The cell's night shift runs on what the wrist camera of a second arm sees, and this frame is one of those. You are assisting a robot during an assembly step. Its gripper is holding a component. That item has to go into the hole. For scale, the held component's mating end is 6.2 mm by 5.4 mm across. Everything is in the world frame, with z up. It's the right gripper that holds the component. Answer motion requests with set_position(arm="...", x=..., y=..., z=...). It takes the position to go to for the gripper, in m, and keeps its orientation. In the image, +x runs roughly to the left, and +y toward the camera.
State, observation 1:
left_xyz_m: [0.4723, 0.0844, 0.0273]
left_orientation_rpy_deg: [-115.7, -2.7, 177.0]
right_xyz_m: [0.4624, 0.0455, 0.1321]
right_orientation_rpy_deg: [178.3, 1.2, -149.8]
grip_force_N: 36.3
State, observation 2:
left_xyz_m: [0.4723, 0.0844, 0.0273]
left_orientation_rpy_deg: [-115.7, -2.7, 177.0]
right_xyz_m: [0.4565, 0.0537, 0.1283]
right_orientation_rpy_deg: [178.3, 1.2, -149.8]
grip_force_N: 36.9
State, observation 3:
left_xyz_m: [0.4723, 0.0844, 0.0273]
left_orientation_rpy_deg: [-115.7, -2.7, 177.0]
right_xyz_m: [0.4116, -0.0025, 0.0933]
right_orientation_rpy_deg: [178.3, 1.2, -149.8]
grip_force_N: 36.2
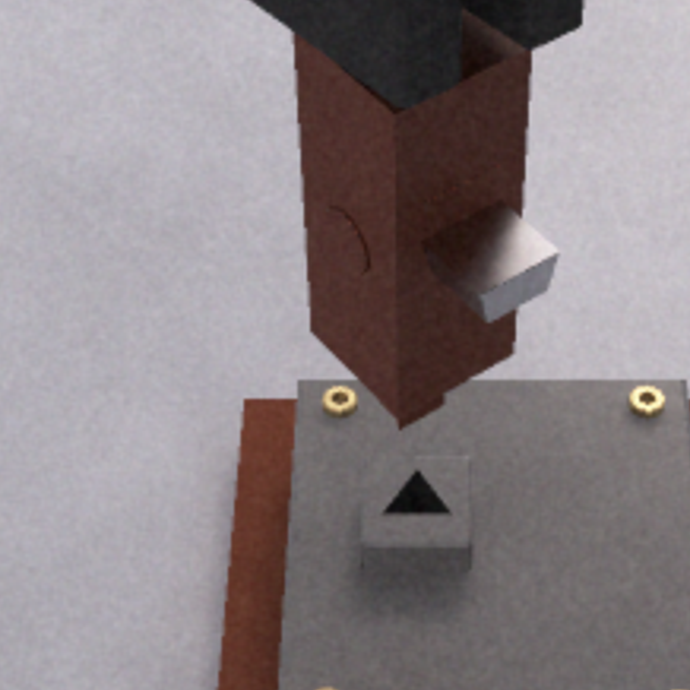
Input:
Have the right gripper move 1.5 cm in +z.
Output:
set_position(arm="right", x=0.4116, y=-0.0025, z=0.1083)

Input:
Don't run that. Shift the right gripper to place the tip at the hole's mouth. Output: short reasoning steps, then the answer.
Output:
Now at [0.4116, -0.0025, 0.0933]
Move by [-0.0007, -0.0013, -0.0162]
x: 0.4116 - 0.0007 = 0.4109
y: -0.0025 - 0.0013 = -0.0038
z: 0.0933 - 0.0162 = 0.0771
Answer: set_position(arm="right", x=0.4109, y=-0.0038, z=0.0771)

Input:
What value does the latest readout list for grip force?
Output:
36.2 N
